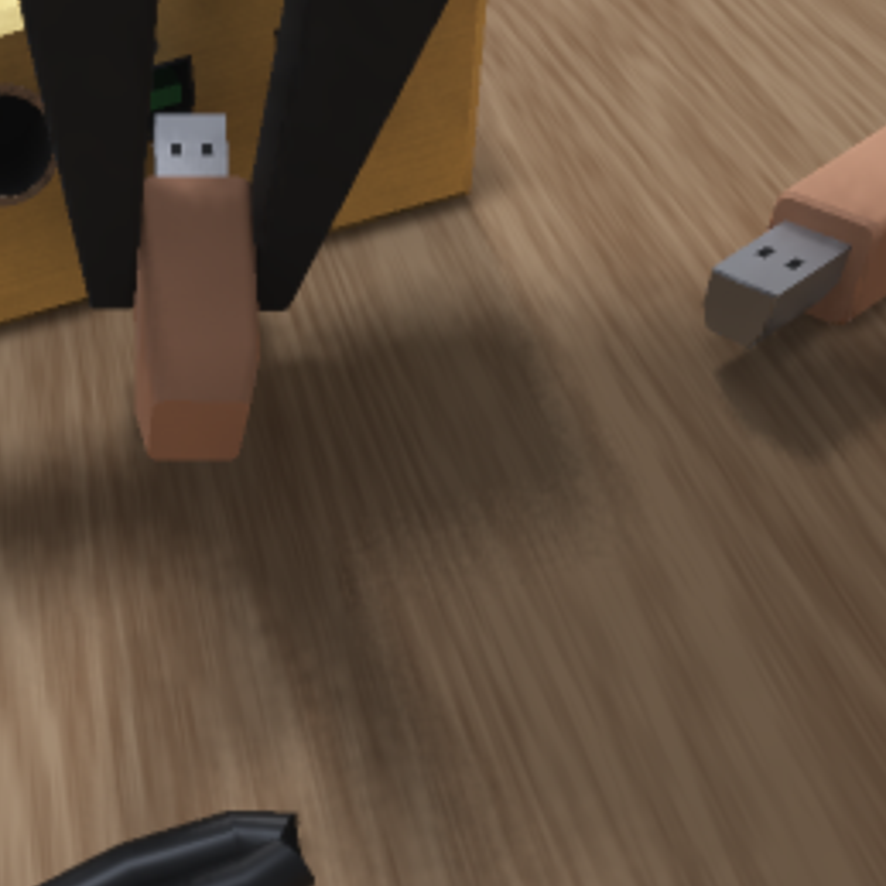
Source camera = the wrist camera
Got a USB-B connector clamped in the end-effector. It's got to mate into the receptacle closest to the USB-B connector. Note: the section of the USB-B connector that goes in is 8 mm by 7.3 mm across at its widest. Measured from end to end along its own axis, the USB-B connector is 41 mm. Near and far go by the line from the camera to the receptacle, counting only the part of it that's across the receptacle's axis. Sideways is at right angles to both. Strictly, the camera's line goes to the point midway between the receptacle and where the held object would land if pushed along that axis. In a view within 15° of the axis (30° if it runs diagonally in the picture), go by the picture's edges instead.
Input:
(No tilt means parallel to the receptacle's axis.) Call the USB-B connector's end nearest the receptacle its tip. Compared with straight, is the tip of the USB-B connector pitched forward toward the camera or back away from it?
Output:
The tip is pitched forward toward the camera.

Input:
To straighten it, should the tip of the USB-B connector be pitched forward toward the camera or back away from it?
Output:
The tip should be pitched back away from the camera.

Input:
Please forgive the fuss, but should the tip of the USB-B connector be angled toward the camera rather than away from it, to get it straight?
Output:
No

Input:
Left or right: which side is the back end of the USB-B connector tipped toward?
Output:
Left

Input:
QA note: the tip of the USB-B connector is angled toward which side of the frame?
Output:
Right

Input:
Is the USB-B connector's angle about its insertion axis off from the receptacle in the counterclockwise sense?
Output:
No.

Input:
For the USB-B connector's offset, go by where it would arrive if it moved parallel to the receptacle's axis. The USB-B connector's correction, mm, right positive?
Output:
-1.3 mm
